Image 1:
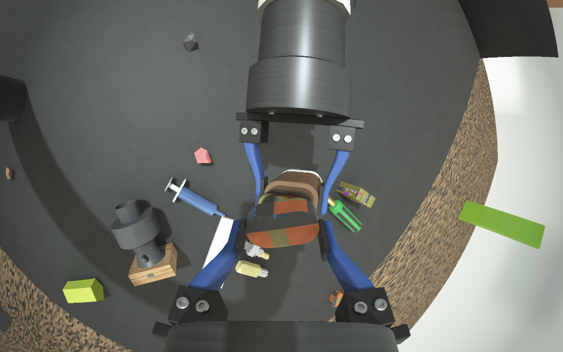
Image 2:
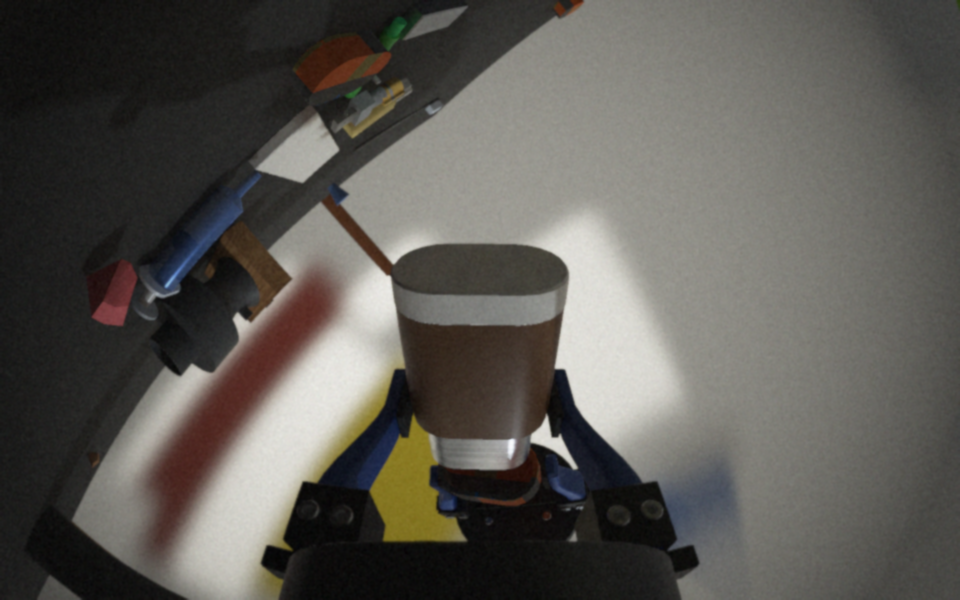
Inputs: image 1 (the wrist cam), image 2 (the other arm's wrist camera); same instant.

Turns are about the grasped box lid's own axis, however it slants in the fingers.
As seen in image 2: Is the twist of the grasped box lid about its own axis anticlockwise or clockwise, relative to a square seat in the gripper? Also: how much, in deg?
12° clockwise
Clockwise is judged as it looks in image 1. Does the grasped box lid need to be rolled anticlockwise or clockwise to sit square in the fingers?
Clockwise
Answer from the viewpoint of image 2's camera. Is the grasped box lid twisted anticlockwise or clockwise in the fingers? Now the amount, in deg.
12° clockwise
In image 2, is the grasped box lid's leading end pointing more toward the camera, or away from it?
Toward
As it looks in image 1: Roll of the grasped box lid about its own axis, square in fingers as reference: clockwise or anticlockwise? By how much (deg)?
12° anticlockwise
